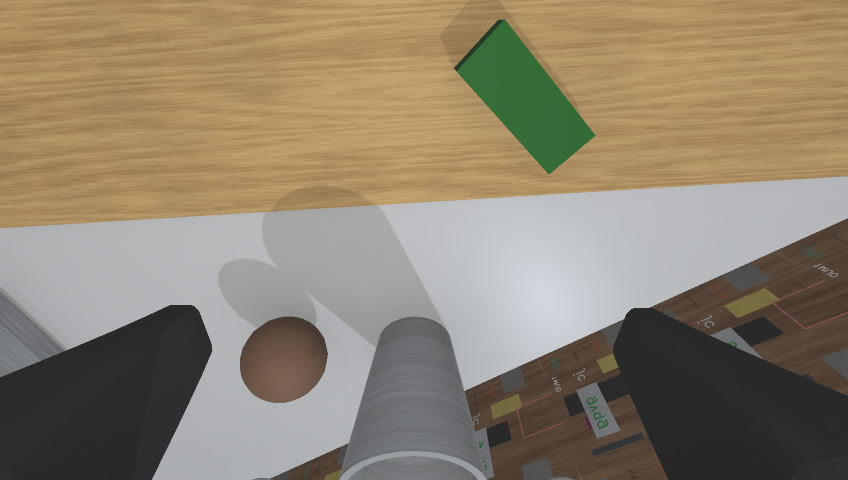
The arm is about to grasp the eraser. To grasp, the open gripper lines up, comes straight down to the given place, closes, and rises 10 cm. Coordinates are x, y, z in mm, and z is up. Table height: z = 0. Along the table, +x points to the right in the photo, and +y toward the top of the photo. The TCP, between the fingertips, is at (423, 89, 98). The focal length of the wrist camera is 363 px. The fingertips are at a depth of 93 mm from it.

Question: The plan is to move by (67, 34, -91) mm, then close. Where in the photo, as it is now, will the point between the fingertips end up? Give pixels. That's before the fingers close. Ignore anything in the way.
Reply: (573, 115)

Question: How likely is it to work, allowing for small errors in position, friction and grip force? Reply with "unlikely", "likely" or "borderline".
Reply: likely

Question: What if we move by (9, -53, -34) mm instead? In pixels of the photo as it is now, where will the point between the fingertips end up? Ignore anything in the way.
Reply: (438, 365)
